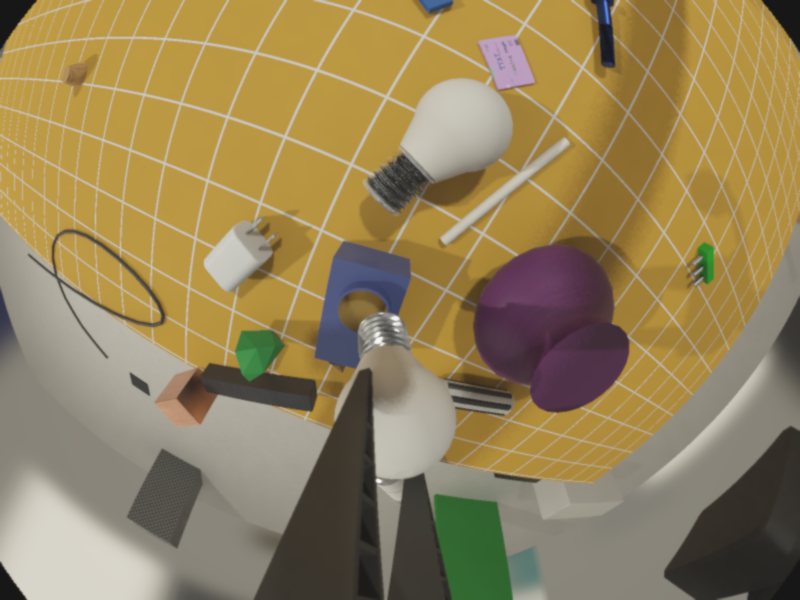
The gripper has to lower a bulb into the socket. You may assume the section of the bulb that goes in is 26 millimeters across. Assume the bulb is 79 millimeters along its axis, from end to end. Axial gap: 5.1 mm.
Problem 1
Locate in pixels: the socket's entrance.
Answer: (362, 312)
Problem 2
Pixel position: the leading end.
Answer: (381, 330)
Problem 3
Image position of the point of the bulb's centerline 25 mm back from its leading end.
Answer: (386, 364)
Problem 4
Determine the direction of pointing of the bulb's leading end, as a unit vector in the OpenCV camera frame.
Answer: [-0.14, -0.57, 0.81]
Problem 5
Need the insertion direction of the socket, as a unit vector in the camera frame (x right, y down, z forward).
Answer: [0.01, -0.49, 0.87]
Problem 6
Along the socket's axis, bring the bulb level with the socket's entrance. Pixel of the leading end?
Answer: (382, 325)
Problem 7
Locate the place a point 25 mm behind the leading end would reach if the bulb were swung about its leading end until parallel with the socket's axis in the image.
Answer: (378, 361)
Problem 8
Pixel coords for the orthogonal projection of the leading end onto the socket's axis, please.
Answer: (361, 317)
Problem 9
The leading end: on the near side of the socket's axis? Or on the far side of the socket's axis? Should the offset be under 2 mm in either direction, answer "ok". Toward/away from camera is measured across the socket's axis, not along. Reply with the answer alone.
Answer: far side
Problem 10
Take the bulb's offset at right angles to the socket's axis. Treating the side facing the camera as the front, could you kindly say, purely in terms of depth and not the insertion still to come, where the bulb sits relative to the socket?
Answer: Behind it
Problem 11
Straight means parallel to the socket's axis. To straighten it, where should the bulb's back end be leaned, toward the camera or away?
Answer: It should be leaned toward the camera.
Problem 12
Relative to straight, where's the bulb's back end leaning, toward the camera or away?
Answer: It's leaning away from the camera.
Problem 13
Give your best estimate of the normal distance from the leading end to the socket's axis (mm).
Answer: 12.9 mm
